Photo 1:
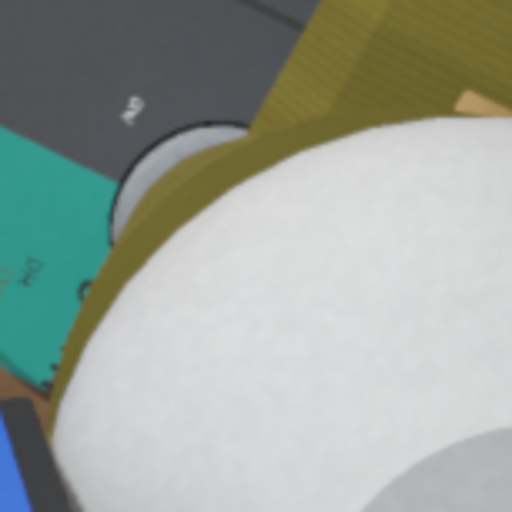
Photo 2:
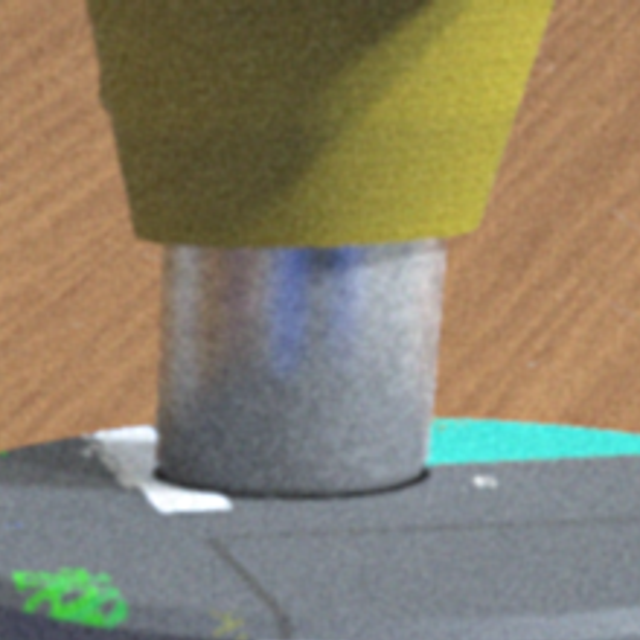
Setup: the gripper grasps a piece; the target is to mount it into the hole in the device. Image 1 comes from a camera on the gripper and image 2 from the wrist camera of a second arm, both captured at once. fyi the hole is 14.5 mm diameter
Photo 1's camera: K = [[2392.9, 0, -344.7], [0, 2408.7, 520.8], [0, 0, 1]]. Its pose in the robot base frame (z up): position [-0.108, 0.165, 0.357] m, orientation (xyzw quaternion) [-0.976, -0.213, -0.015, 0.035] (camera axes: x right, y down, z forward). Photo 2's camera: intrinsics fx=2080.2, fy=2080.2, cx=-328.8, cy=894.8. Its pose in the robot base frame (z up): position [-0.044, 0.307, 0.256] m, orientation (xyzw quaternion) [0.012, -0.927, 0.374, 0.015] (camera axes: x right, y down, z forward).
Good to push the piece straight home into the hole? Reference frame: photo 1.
Yes. It's lined up and straight, so guide it straight in.
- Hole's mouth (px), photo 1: [212, 224]
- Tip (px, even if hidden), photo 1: [212, 225]
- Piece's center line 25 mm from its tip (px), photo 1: [286, 319]
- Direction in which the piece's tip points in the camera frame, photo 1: [0.04, -0.34, 0.94]
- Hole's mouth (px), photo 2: [288, 471]
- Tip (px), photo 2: [288, 468]
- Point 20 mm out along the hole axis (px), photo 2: [312, 74]
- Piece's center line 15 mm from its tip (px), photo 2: [305, 175]
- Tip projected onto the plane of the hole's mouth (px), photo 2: [288, 471]
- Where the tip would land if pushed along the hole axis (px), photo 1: [212, 224]
